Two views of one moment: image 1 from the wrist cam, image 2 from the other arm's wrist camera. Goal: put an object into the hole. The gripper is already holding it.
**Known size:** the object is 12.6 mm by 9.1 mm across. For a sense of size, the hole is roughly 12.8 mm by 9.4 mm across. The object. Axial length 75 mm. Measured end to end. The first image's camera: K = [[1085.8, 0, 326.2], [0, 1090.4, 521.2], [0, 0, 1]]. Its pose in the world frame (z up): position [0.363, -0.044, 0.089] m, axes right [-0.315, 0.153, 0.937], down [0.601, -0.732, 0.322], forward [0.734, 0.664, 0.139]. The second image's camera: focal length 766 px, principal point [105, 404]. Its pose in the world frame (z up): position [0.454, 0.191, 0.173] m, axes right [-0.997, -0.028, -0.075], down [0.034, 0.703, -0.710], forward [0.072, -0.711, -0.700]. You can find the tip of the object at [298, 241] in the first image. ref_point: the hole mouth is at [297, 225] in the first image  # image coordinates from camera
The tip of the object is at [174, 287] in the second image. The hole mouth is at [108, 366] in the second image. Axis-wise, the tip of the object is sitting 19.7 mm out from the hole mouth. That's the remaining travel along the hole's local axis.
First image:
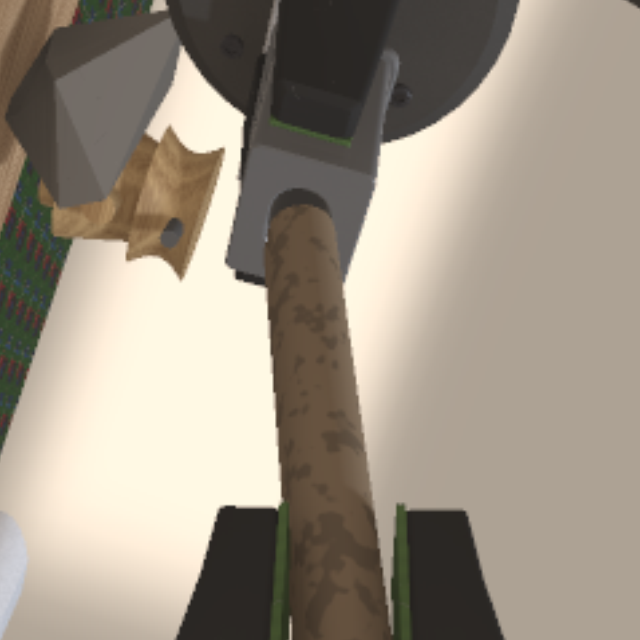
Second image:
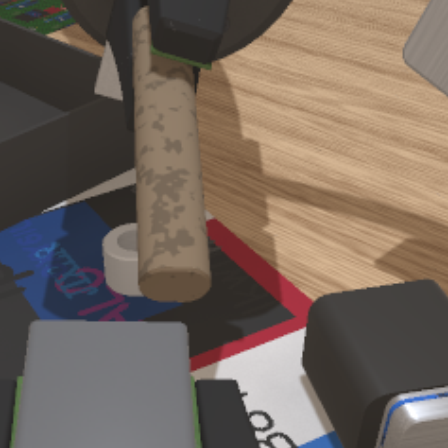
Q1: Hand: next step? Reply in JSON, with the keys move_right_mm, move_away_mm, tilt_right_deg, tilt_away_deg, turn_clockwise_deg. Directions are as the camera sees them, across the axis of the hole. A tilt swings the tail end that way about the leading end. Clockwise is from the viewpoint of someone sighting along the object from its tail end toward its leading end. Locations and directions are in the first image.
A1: {"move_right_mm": -0.6, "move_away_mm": 11.0, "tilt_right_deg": -11, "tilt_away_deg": -2, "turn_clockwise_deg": 2}
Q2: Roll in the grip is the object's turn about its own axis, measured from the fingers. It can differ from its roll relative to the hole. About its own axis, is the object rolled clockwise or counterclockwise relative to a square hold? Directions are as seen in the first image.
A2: clockwise
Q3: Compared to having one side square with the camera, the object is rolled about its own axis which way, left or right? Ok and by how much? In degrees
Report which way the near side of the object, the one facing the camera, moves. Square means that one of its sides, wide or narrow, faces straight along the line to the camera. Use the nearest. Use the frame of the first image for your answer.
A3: right, 16 deg
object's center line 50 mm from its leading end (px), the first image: [329, 533]
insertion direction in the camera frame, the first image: [0.10, -0.75, 0.65]
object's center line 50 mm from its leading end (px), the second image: [164, 98]
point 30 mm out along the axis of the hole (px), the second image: [111, 249]
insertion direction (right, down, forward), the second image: [-0.02, 0.74, -0.67]
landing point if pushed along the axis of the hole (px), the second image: [179, 368]
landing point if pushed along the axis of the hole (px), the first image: [313, 164]
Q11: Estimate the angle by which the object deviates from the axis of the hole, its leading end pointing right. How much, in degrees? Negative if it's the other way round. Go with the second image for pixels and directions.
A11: +1
